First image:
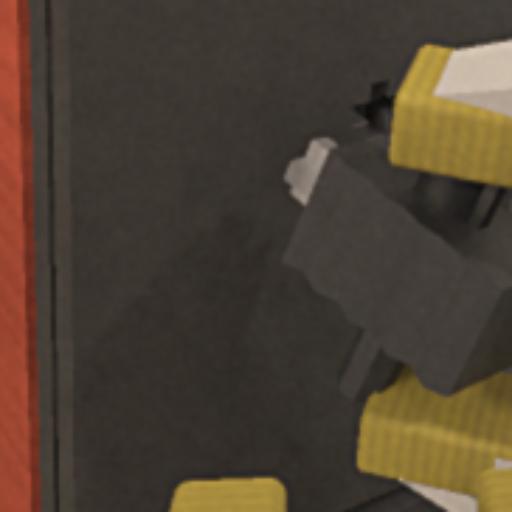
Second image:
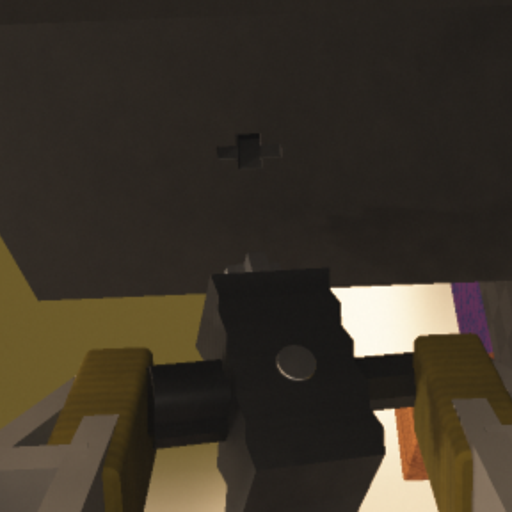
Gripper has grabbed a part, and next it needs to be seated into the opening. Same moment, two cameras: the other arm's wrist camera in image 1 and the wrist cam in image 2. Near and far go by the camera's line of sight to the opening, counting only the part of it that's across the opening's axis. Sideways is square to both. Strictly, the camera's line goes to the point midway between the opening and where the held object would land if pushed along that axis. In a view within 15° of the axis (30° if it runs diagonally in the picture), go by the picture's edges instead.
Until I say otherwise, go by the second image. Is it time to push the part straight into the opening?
No. Swing the part's tail end 10.7° to the left and 13.1° further from the camera, pivoting on its leading end. Turn it 13.7° anticlockwise, as seen from its tail end. Shift the part 13.8 mm nearer to the camera. Then guide it straight in.
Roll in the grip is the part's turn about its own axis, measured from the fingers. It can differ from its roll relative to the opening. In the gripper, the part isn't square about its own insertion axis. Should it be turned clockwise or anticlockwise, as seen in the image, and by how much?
anticlockwise, 12.4°
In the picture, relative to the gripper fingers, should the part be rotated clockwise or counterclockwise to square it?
It should be rotated counterclockwise.
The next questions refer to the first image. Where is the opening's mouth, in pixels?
(378, 109)
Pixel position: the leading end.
(308, 164)
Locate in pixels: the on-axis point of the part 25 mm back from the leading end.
(492, 315)
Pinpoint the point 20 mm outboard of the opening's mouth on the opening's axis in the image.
(492, 196)
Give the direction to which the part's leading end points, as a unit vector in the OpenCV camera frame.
[-0.70, -0.52, 0.48]
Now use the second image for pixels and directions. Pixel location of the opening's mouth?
(249, 152)
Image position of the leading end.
(251, 269)
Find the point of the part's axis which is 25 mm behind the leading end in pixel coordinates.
(303, 473)
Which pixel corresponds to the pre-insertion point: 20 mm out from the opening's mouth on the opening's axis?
(252, 327)
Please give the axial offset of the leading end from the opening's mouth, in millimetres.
7.3 mm
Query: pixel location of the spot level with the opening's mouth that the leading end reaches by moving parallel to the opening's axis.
(250, 214)
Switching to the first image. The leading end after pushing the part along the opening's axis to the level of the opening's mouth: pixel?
(271, 132)
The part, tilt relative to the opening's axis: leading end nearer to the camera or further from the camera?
nearer
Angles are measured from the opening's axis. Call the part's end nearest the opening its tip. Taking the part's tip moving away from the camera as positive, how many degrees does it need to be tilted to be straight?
16.8°
